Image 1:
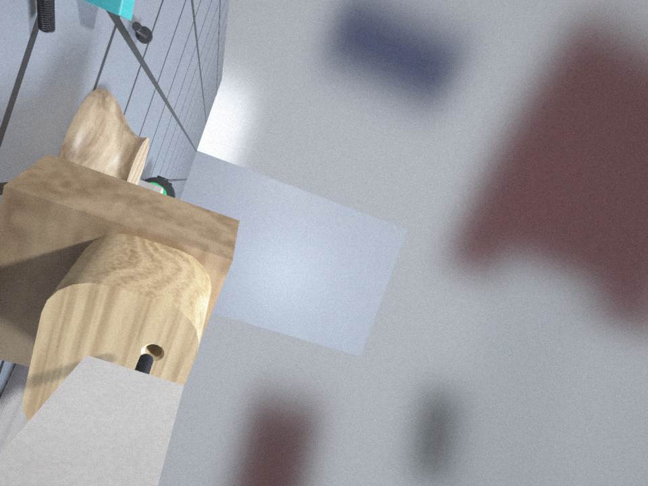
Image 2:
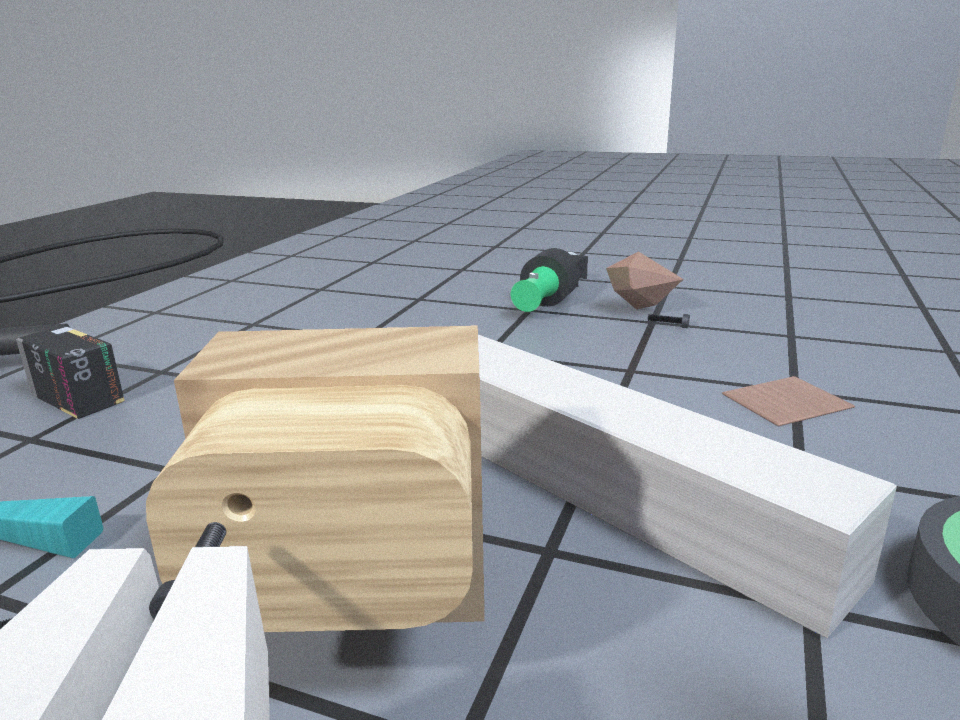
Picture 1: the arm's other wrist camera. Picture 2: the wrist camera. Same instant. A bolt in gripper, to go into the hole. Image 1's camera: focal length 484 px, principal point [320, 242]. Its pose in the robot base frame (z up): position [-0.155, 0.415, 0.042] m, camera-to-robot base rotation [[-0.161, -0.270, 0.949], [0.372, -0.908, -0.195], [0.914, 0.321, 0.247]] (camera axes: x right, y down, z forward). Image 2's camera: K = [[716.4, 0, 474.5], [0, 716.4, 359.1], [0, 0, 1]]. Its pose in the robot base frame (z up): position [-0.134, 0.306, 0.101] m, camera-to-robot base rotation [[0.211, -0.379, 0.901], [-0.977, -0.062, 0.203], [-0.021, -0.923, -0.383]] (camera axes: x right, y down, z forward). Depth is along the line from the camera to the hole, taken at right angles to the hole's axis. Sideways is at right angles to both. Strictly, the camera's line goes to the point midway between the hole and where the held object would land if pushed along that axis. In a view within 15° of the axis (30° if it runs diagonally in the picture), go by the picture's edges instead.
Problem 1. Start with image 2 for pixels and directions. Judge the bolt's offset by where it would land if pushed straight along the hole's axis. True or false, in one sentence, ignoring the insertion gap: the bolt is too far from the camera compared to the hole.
True, it is too far from the camera.

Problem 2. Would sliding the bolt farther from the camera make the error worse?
Yes
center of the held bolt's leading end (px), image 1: [146, 358]
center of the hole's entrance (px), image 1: [152, 352]
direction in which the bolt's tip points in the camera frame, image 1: [-0.07, -0.46, 0.88]
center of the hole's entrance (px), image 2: [238, 507]
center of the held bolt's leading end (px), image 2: [216, 530]
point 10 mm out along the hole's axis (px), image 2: [216, 550]
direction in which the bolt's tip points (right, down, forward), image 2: [-0.01, -0.38, 0.92]
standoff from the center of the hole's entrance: 4 mm
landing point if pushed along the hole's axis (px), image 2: [226, 512]
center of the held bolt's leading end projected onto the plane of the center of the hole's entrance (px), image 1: [151, 345]

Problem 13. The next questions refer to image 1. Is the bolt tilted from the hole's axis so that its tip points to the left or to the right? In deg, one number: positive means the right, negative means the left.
0
